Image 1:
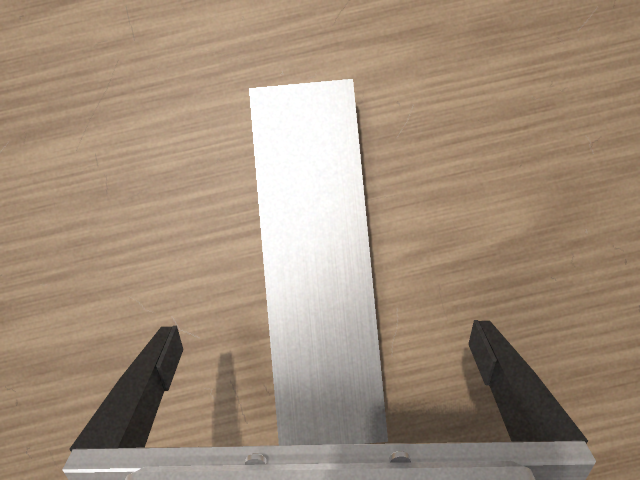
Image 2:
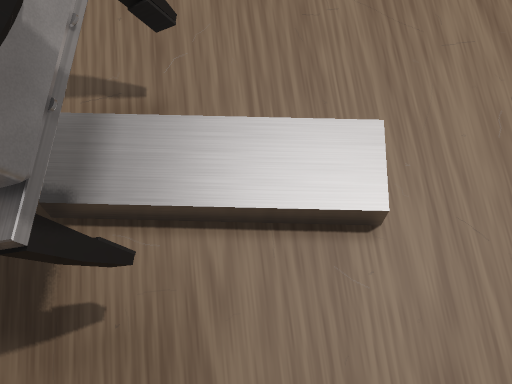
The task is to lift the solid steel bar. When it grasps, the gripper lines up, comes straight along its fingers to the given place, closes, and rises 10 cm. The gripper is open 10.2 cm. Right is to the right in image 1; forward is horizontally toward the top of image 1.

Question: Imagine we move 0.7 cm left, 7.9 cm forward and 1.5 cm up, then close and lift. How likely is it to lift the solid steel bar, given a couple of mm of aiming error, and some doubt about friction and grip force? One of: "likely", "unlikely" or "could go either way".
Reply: unlikely

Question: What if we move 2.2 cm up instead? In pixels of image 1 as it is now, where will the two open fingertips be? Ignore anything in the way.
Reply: [155, 350] and [496, 344]

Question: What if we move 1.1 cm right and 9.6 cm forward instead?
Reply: [215, 70] and [496, 63]

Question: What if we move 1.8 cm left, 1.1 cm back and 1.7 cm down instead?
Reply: [148, 357] and [409, 352]
